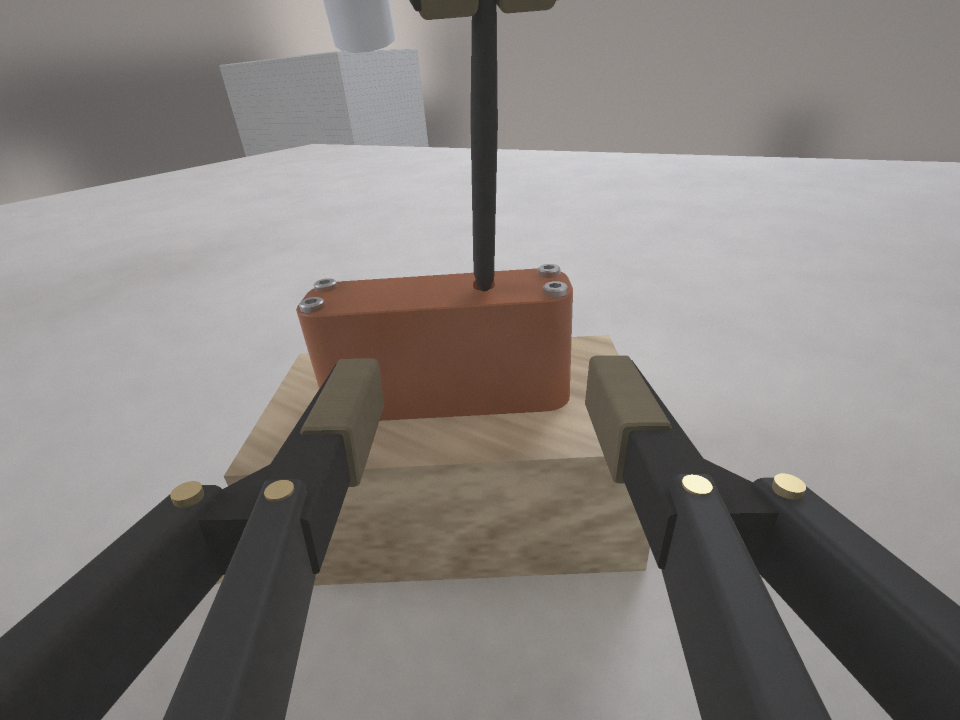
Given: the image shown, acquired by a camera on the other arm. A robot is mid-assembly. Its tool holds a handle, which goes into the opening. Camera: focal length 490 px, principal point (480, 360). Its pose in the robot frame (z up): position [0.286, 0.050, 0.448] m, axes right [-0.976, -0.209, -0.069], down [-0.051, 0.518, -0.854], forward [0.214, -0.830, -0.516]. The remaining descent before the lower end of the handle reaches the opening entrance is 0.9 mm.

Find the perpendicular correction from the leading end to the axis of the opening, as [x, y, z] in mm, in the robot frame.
[0.7, -3.4, 0.0]
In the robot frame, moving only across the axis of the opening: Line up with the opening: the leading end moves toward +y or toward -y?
-y
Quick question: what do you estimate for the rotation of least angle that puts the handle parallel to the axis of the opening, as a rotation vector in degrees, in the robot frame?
[19, 8, 0]
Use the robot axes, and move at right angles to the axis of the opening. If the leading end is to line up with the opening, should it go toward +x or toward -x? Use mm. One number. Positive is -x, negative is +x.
-0.7
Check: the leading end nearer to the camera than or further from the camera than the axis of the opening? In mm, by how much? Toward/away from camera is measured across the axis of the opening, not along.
Nearer, 3.5 mm
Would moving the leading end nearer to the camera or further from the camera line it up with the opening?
Further
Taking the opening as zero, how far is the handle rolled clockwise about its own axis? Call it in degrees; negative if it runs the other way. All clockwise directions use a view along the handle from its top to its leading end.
-12
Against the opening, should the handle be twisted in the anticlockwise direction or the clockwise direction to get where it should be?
clockwise
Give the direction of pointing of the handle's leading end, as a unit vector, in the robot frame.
[0.13, -0.33, -0.94]
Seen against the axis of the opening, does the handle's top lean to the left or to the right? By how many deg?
Right, 3 degrees
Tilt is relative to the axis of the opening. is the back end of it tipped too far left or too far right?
right
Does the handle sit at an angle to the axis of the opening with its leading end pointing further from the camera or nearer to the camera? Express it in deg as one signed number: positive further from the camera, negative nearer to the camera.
20
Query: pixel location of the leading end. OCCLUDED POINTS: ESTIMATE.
(483, 285)
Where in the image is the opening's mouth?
(483, 284)
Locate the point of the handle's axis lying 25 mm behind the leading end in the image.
(483, 212)
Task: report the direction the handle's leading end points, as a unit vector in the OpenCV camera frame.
[0.00, 0.62, 0.78]
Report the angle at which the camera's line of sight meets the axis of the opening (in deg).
68 degrees
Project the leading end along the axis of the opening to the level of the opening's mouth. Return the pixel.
(483, 288)
